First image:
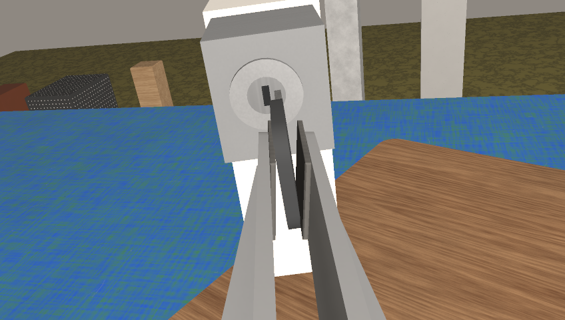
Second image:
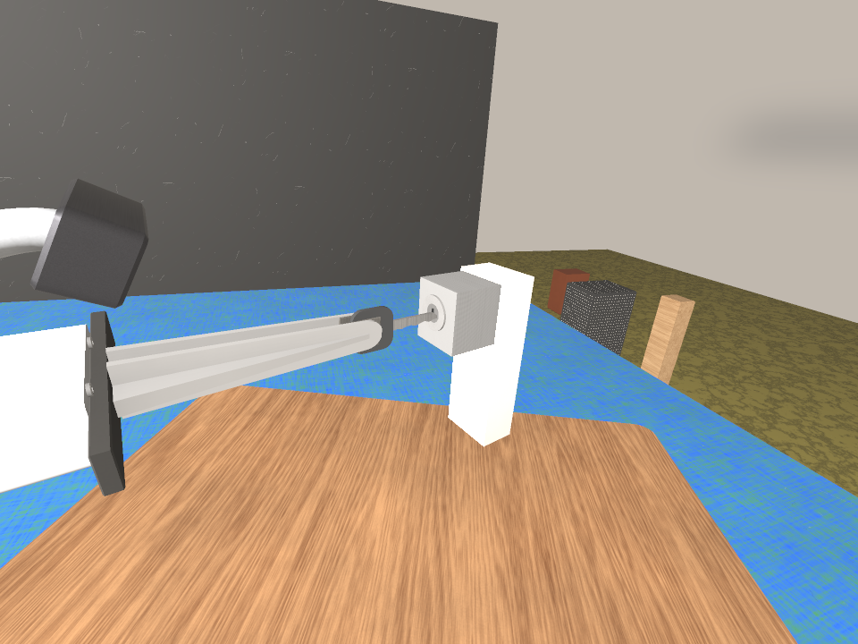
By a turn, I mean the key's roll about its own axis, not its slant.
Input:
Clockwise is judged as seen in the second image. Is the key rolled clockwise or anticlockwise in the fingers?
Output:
anticlockwise
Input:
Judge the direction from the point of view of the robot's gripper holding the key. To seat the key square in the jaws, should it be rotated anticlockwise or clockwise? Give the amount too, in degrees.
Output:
9° clockwise
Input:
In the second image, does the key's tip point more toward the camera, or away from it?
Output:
away
